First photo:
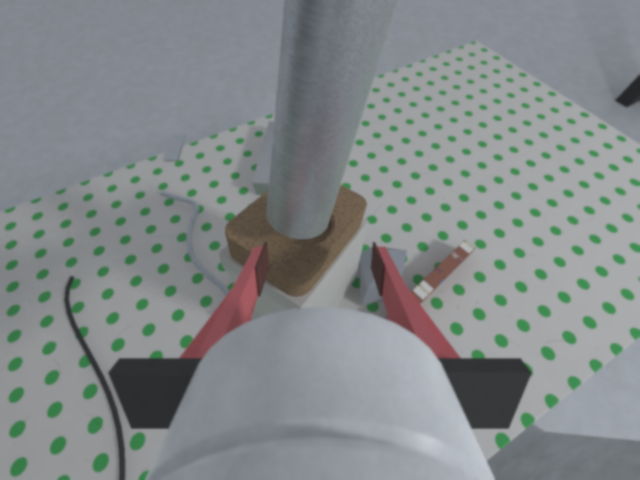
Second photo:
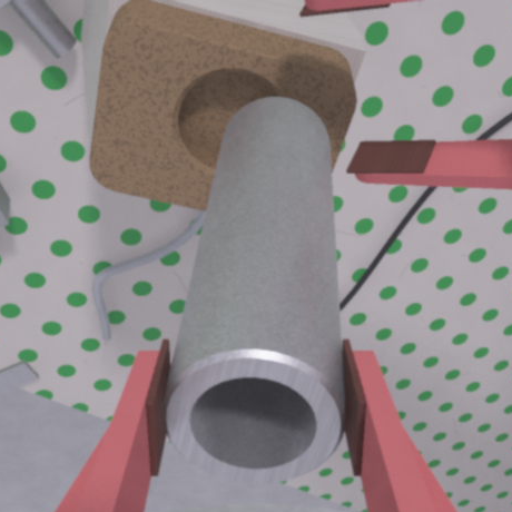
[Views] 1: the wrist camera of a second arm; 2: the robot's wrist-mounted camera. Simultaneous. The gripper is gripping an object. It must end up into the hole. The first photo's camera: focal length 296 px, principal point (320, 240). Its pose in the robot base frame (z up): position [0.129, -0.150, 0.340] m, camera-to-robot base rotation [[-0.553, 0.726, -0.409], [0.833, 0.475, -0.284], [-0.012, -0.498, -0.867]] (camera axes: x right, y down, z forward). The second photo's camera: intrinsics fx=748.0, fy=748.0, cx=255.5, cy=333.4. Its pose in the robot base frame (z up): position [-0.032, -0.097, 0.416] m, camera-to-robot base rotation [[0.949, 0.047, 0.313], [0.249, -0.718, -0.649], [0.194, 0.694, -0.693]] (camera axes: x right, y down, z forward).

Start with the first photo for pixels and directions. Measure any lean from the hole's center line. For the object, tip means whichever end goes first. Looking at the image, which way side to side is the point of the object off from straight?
Left

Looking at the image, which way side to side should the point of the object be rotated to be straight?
Right

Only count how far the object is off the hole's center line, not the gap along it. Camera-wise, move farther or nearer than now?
Farther

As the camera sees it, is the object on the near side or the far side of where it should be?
the near side

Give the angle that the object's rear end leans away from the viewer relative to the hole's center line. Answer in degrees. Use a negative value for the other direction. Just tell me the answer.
2

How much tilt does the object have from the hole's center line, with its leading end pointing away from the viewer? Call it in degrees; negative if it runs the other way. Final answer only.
-2

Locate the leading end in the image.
(298, 215)

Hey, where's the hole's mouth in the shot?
(303, 220)

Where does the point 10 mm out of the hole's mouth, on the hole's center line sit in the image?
(304, 209)

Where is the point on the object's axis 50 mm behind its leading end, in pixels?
(312, 140)

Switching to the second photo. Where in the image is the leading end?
(275, 150)

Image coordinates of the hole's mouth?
(232, 126)

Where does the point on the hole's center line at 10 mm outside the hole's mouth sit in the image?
(231, 139)

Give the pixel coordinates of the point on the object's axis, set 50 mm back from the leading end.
(269, 220)

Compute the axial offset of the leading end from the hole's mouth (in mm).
20.3 mm

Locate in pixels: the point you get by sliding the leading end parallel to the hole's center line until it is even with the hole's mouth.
(274, 123)

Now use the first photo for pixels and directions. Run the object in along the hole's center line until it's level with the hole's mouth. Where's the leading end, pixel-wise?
(296, 237)
